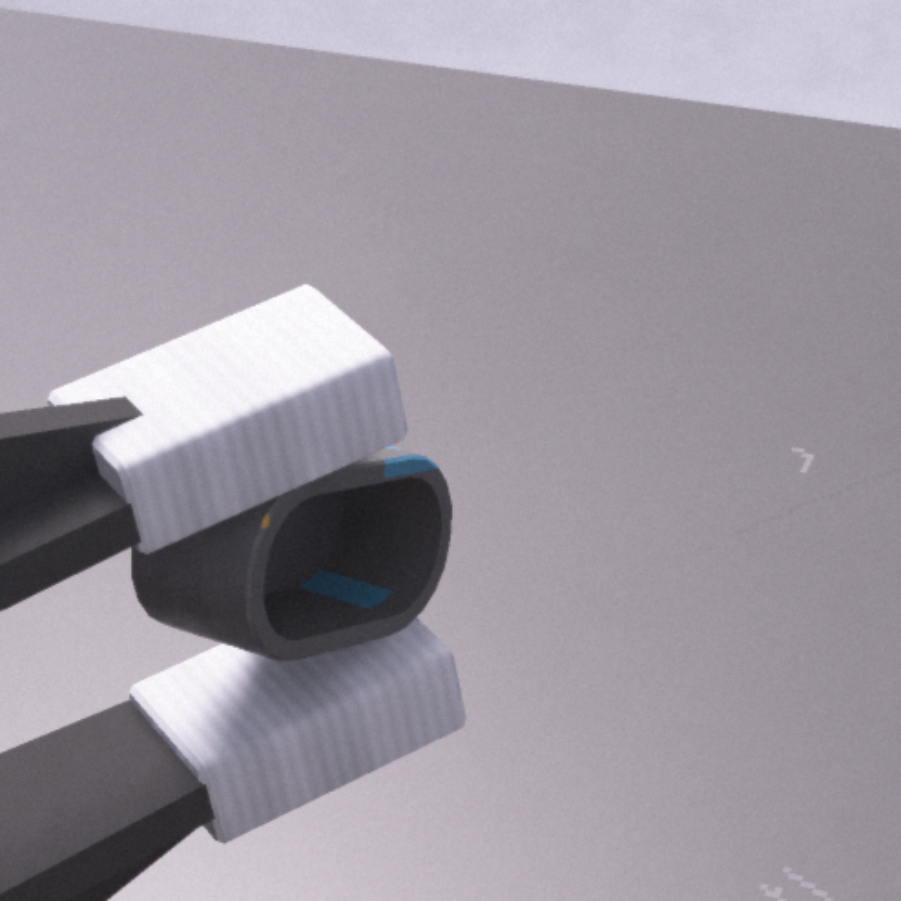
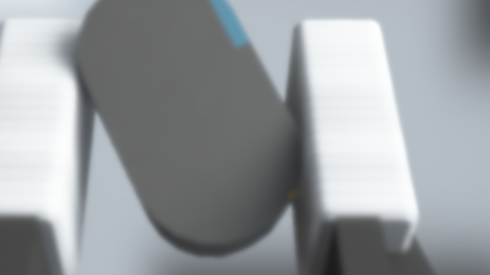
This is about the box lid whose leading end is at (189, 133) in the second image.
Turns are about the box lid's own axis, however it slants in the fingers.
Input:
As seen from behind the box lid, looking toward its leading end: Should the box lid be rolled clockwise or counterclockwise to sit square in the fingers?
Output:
clockwise
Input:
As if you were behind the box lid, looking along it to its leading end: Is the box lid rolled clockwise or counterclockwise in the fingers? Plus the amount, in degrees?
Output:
26° counterclockwise
